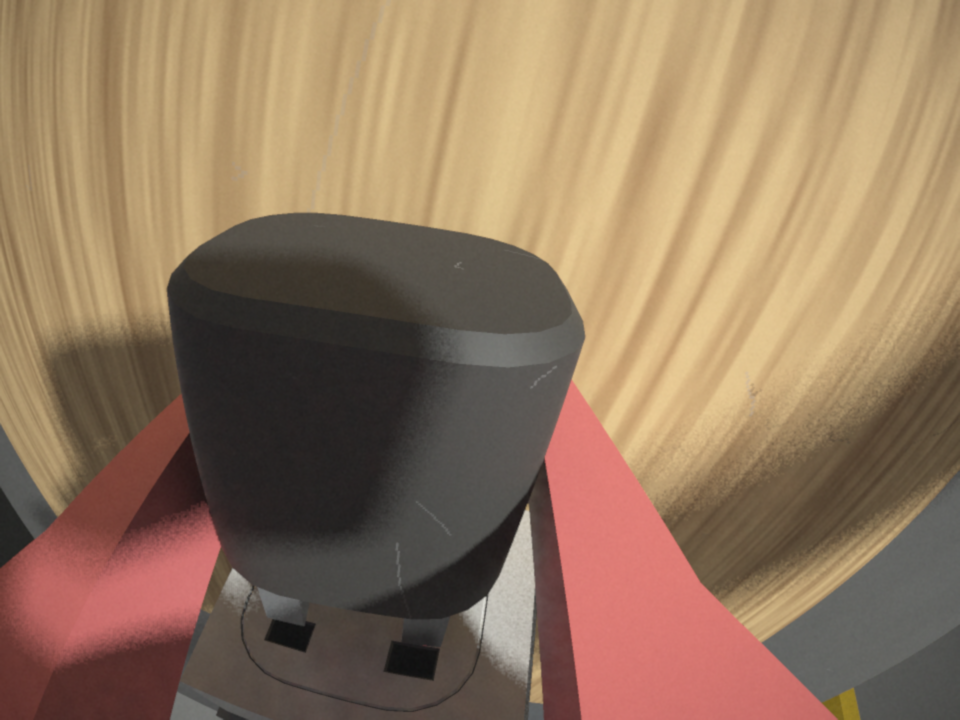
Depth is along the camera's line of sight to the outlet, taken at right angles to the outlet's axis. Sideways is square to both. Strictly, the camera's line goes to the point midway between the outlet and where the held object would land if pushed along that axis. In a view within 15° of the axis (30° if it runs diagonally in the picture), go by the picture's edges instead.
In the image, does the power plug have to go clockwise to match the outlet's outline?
Yes.

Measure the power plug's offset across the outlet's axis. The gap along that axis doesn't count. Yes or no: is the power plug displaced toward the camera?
No

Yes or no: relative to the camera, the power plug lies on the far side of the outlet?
Yes

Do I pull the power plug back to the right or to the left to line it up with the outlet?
left

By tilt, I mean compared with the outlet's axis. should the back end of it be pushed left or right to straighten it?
left

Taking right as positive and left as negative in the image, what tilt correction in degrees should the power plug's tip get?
12°
